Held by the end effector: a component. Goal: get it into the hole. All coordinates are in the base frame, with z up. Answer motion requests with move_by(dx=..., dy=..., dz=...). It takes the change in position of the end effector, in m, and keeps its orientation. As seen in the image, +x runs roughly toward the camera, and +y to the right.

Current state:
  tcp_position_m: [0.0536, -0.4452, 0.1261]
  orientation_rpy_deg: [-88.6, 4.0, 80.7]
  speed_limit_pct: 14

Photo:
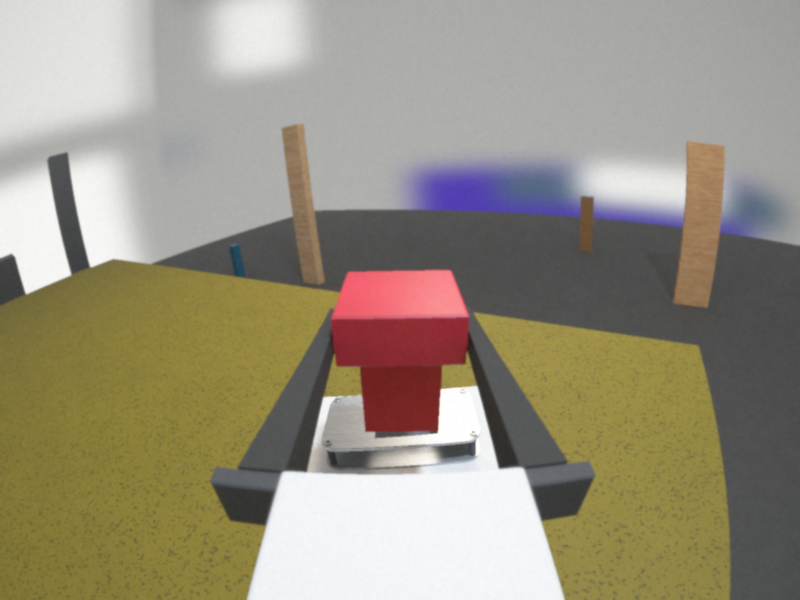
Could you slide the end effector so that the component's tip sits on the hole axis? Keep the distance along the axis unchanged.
move_by(dx=-0.0256, dy=0.0052, dz=0.0000)
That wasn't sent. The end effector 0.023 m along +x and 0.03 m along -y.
move_by(dx=0.0230, dy=-0.0300, dz=0.0000)
